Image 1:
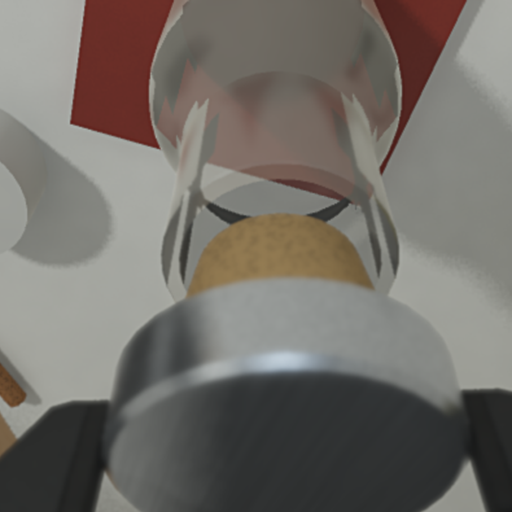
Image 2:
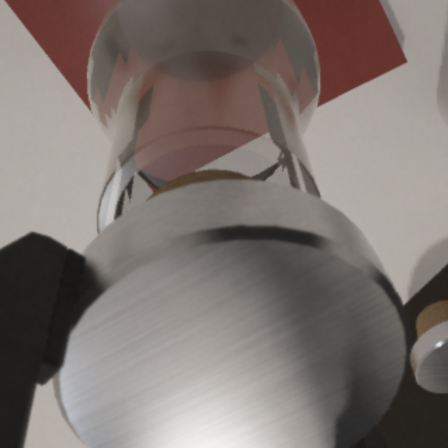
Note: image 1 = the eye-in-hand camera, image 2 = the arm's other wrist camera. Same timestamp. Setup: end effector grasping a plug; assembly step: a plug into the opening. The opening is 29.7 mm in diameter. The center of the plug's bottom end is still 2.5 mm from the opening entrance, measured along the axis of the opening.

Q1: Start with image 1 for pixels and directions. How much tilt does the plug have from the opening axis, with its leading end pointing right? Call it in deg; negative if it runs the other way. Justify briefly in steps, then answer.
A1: Leading end at [279, 278]
30 mm back along its center line: [286, 465]
If it were straight, that would be at [284, 448]
The difference has a component of 2.2 px right
At about 9.06 px/mm, that's 2.2 / 9.06 = 0.2 mm
Its rear end leans asin(0.2 / 30) = 0° that way
So: 0

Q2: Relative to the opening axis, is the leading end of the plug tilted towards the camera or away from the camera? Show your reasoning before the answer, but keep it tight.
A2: Leading end at [279, 278]
30 mm back along its center line: [286, 465]
If it were straight, that would be at [284, 448]
The difference has a component of 18.8 px away from the camera
At about 5.5 px/mm, that's 18.8 / 5.5 = 3.4 mm
Its rear end leans asin(3.4 / 30) = 7° that way, so its leading end points towards the camera
So: towards

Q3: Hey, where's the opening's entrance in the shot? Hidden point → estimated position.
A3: [280, 268]

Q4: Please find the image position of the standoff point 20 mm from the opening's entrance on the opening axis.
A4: [283, 366]

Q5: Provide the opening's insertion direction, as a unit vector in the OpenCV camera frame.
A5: [-0.01, -0.65, 0.76]

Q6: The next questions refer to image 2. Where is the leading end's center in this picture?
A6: [211, 241]

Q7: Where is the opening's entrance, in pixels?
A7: [210, 229]

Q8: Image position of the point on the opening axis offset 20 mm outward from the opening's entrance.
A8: [214, 321]

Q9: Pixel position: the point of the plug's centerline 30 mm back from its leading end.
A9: [236, 382]

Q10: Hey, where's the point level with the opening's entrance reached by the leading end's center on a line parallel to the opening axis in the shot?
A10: [210, 231]

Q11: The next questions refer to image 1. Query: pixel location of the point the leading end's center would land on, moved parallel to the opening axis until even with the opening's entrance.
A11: [279, 267]
